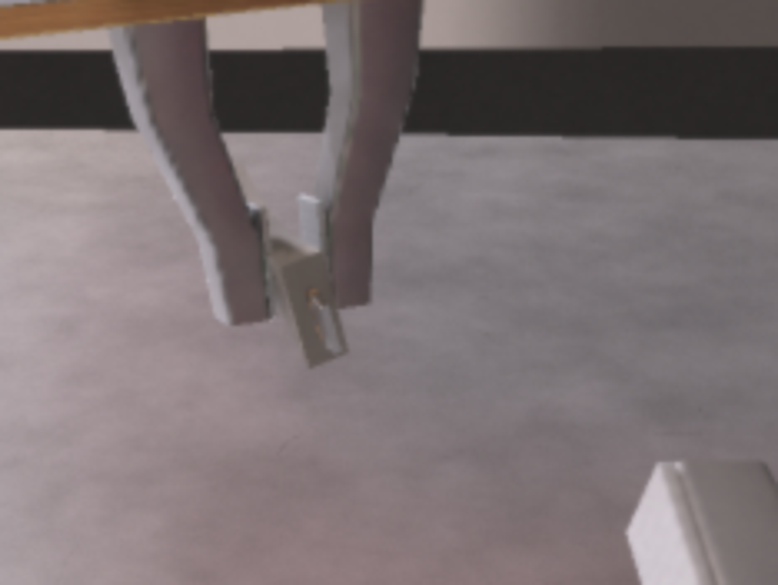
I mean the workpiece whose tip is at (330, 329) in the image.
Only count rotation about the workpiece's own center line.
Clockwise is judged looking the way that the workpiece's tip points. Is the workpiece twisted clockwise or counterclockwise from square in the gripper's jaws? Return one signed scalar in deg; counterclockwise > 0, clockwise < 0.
-15
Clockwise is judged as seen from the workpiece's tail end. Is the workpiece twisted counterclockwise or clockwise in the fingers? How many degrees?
15 degrees clockwise
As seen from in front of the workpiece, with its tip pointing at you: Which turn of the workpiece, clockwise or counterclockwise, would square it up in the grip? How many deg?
15 degrees clockwise
